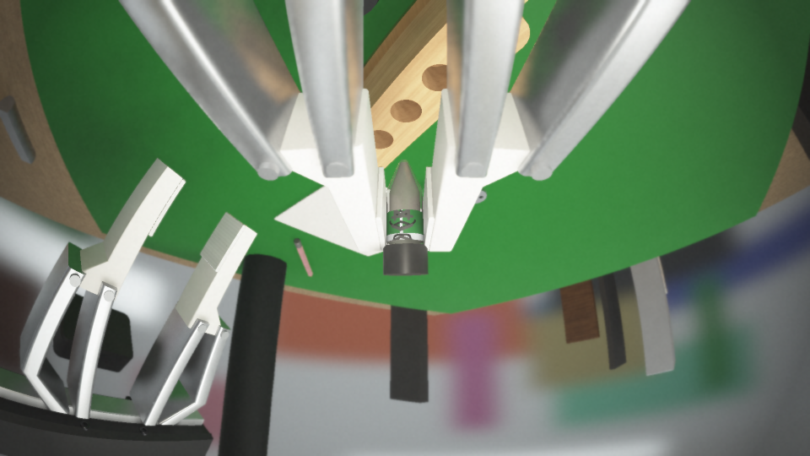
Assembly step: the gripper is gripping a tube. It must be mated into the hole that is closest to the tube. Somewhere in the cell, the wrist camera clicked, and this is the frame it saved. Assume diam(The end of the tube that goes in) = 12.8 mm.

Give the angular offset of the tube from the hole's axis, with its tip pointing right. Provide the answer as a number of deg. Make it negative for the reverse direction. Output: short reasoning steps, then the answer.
Tip at (403, 161)
30 mm back along its center line: (405, 241)
If it were straight, that would be at (403, 235)
The difference has a component of 1.4 px right
At about 3.0 px/mm, that's 1.4 / 3.0 = 0.5 mm
Its tail end leans asin(0.5 / 30) = 1° that way, so its tip points left
Final answer: -1
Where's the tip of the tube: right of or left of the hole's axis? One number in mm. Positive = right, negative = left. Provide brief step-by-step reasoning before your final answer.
Tip at (403, 161), hole at (406, 111)
Gap along the axis ≈ 28.4 mm
Pushed straight in, it lands at (404, 109)
Its miss has a component of 2.0 px left
Scale that way ≈ 2.34 px/mm
Offset = 2.0 / 2.34 = 0.9 mm
Final answer: -0.9
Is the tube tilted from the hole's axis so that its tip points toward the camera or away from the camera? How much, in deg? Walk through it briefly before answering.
If it were straight, the tube would be seen about 52° from end-on
It's seen about 66° from end-on
Its tail end leans 66 - 52 = 14° away from the camera, so its tip points toward the camera
Final answer: toward, 14°
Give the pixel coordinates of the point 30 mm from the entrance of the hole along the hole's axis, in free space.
(406, 166)
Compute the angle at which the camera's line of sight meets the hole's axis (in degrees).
43°
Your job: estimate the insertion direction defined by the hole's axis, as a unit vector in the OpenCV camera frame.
[0.00, -0.90, 0.43]
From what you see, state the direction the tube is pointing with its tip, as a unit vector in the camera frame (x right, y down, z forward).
[-0.02, -0.98, 0.20]
